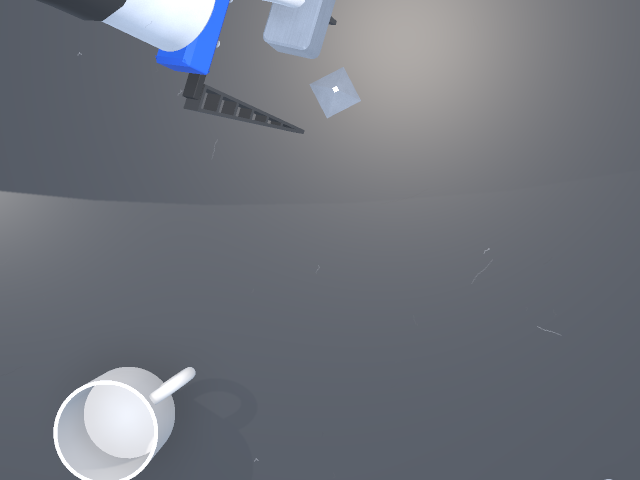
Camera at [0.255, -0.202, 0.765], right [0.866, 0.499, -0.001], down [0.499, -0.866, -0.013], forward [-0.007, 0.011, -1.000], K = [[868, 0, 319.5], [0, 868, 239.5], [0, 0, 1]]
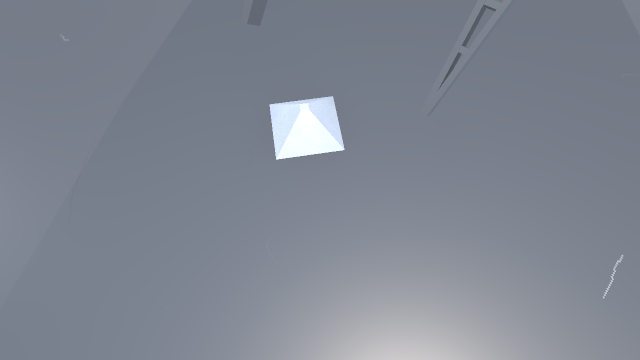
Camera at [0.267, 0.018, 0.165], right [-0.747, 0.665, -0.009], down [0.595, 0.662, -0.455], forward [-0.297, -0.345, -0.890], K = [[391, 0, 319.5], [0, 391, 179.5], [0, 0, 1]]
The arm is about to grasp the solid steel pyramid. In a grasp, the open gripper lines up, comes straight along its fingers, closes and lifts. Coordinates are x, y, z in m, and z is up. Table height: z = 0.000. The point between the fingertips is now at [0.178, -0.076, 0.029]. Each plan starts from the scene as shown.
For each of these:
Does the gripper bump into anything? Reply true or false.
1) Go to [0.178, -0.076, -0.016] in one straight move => true
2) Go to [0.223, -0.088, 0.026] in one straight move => false
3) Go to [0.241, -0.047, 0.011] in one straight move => false
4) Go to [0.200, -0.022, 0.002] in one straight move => true
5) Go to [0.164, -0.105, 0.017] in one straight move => false
